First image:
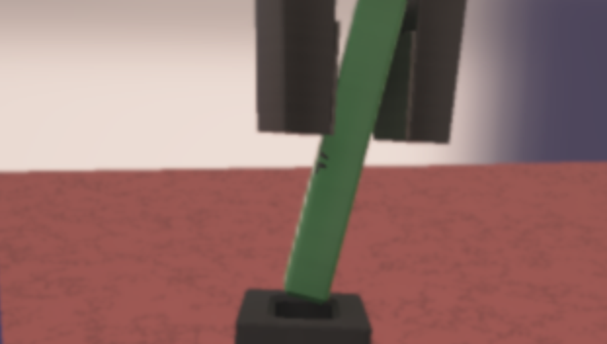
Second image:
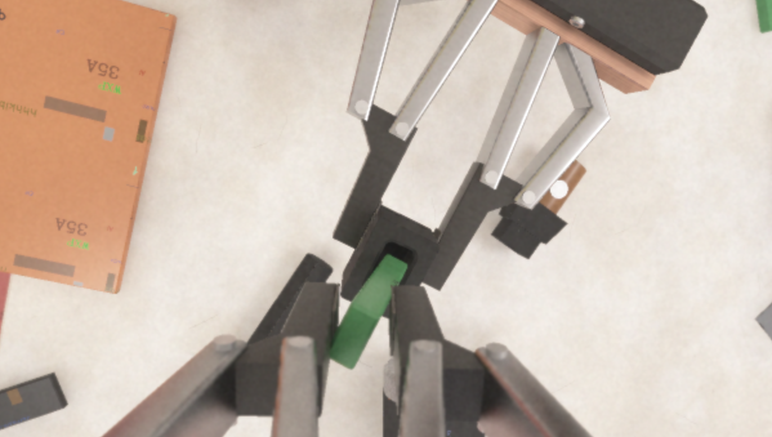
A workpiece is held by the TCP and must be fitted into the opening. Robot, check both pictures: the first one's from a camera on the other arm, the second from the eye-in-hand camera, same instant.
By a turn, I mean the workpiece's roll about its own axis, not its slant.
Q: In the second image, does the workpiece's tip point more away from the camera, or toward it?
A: away
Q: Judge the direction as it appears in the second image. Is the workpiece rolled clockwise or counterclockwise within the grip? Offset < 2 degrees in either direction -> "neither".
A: clockwise
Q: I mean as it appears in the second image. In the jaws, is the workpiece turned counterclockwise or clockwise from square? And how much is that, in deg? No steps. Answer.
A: 24 degrees clockwise
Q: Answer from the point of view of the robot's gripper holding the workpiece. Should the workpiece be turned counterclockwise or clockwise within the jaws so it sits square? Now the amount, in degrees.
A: 24 degrees counterclockwise
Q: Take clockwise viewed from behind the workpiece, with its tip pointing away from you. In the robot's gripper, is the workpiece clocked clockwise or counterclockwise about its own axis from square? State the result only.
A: clockwise
